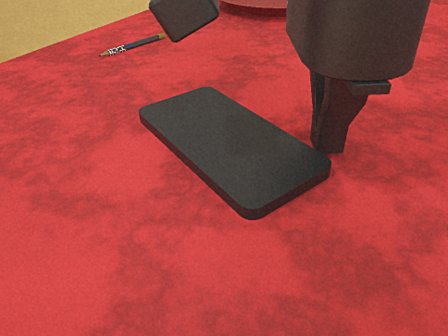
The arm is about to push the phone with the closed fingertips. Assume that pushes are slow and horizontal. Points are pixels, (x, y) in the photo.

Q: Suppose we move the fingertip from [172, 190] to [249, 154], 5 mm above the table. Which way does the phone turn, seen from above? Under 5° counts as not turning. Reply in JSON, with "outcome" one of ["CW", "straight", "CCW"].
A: {"outcome": "CCW"}
